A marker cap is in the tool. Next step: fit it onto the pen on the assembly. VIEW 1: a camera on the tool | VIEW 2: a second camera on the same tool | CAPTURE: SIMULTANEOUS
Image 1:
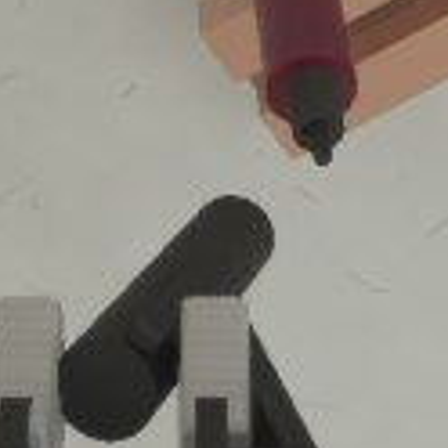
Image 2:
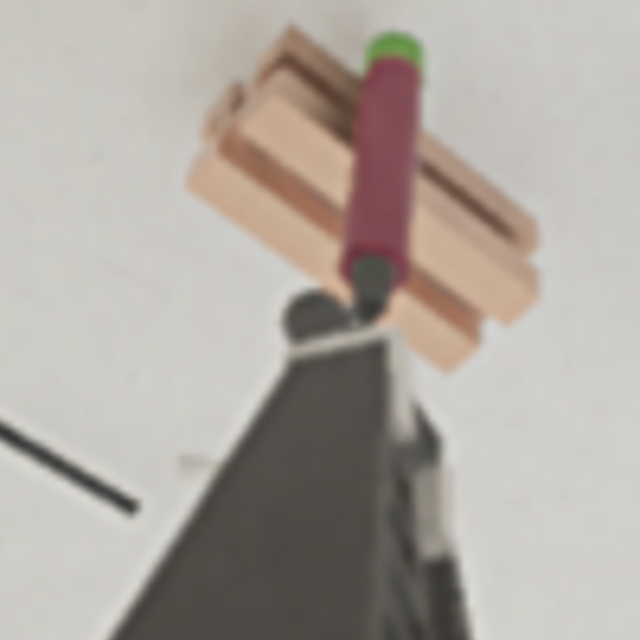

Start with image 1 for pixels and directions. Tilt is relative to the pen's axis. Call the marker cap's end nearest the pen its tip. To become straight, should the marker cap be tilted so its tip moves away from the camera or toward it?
It should be tilted so its tip moves toward the camera.
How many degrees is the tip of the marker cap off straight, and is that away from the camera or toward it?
23°, away from the camera
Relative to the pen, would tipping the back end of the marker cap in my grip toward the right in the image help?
Yes
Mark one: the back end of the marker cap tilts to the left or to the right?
left
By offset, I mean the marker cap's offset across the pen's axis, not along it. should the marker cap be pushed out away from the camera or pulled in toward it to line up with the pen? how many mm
pulled in toward the camera, 2.4 mm
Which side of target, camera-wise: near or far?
Far.
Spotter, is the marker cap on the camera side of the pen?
No
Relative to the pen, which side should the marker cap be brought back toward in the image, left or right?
Right
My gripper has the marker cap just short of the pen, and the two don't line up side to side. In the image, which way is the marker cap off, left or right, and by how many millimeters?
Left, 12.5 mm
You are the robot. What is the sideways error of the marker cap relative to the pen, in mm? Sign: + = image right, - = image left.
-12.5 mm
